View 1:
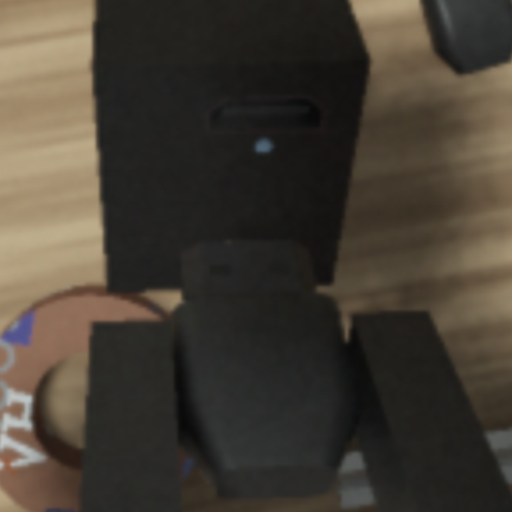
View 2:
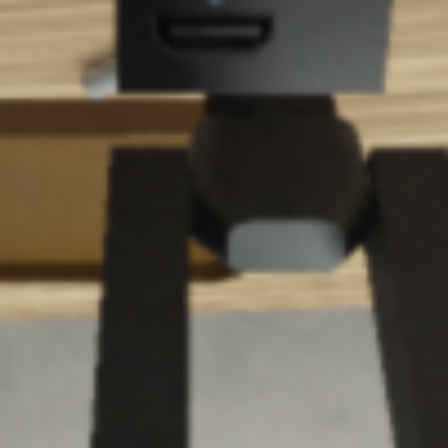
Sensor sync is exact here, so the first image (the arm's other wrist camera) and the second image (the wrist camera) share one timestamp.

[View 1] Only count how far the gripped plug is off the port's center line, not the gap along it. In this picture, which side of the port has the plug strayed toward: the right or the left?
It has strayed toward the left.
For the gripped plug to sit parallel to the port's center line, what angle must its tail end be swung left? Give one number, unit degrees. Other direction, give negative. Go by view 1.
0.0
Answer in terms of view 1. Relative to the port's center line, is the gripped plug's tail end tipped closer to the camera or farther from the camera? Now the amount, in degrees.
0.0°
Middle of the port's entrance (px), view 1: (266, 114)
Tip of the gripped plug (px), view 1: (244, 252)
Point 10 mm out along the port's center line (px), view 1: (276, 167)
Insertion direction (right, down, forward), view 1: [-0.06, -0.63, 0.78]
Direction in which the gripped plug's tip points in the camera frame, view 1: [-0.06, -0.63, 0.78]
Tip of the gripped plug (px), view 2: (267, 112)
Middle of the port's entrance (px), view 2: (214, 33)
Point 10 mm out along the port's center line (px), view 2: (216, 67)
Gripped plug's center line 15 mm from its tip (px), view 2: (277, 182)
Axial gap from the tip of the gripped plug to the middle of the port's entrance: 23.1 mm
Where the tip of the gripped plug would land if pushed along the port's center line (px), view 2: (255, 29)
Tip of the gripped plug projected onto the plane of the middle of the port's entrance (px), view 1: (226, 118)
